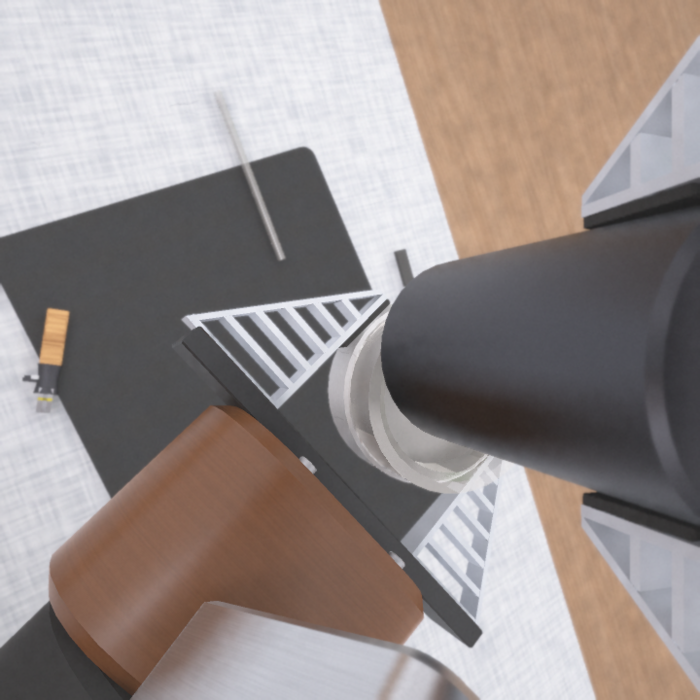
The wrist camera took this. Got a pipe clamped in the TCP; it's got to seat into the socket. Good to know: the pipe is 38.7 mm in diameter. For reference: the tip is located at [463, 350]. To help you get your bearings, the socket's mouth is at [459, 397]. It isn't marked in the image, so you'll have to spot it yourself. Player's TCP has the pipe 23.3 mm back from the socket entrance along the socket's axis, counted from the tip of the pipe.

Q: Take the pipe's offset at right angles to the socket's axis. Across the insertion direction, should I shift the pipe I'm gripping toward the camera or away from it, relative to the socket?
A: I should shift it away from the camera.

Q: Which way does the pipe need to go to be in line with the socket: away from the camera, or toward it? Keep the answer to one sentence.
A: It needs to go away from the camera.

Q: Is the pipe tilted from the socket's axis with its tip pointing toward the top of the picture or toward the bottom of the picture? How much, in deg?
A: 0 degrees

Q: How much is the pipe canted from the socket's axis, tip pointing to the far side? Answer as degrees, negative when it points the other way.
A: -2

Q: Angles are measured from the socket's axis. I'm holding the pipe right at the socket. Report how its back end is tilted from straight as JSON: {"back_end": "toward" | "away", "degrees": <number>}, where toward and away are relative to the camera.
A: {"back_end": "away", "degrees": 2}

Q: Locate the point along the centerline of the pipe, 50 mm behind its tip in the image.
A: [660, 361]

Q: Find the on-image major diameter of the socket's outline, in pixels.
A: 154 px

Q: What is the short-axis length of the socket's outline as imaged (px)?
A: 136 px

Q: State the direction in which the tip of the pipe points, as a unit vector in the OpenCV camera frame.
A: [-0.35, -0.03, 0.94]

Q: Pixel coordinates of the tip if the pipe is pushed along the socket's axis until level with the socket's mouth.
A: [417, 348]
